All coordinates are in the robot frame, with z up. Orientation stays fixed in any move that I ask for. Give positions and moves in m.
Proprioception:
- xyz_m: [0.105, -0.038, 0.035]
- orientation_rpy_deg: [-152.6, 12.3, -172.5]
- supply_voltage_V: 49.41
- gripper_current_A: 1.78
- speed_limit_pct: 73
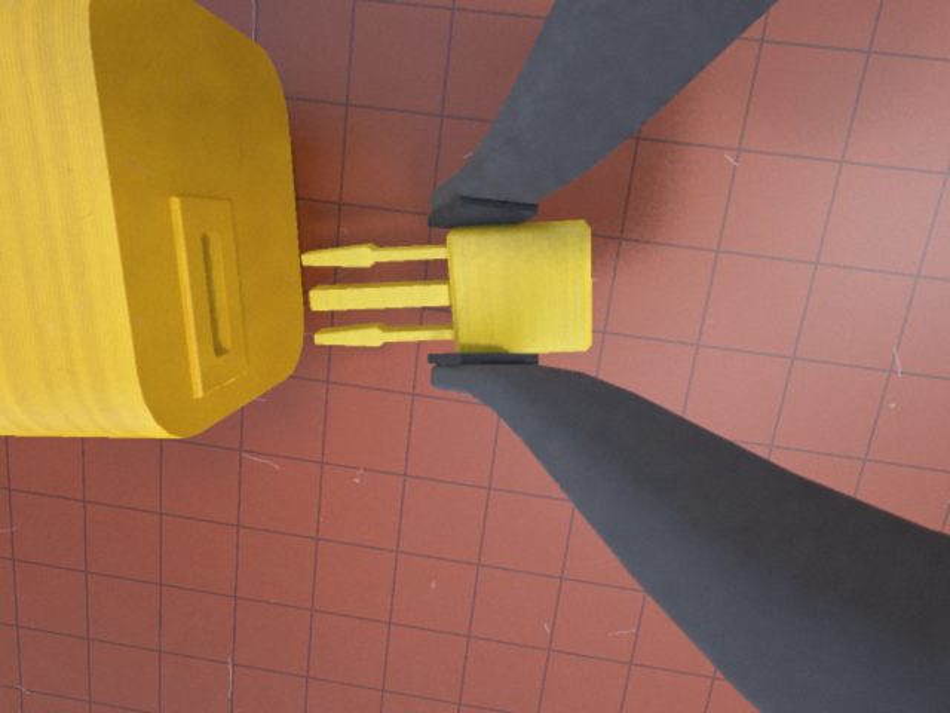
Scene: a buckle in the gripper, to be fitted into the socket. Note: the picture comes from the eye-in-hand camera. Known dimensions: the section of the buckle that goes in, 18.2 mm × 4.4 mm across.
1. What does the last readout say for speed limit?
73%
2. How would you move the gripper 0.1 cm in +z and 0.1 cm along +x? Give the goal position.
[0.106, -0.038, 0.036]
